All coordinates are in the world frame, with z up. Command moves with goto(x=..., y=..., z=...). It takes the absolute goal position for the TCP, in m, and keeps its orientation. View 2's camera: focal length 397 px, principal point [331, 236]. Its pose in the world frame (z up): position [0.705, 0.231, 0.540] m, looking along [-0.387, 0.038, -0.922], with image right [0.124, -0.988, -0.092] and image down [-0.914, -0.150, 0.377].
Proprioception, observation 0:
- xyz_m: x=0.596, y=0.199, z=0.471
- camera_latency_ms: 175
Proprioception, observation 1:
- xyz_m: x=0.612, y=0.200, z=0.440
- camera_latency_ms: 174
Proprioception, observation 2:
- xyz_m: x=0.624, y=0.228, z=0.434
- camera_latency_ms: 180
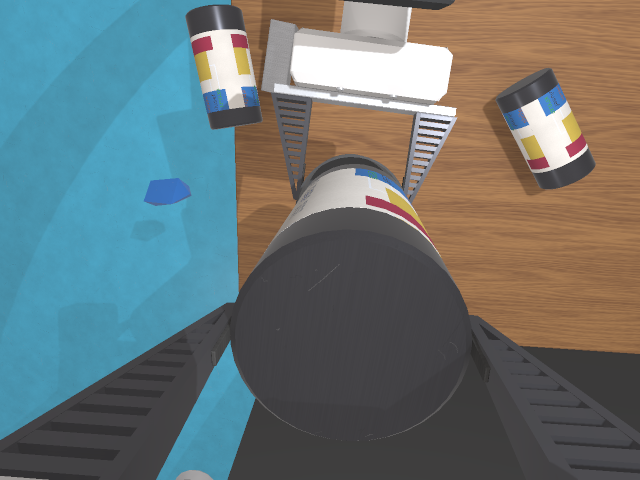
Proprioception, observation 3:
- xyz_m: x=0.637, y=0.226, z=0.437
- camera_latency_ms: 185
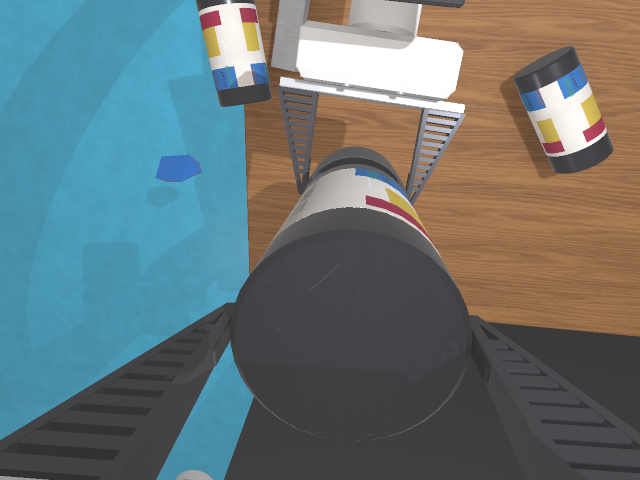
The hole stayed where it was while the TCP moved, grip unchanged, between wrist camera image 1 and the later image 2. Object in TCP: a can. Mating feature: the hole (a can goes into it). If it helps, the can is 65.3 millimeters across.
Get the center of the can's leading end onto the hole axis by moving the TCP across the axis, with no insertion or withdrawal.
goto(x=0.637, y=0.226, z=0.437)
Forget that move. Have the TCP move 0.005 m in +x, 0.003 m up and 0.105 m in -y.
goto(x=0.642, y=0.121, z=0.440)
